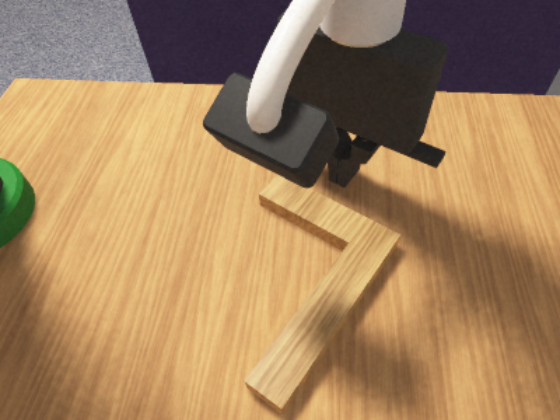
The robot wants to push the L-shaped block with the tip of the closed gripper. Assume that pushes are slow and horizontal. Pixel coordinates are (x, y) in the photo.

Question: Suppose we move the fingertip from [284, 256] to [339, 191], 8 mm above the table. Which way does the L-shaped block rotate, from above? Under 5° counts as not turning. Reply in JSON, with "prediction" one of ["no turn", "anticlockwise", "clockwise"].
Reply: {"prediction": "clockwise"}
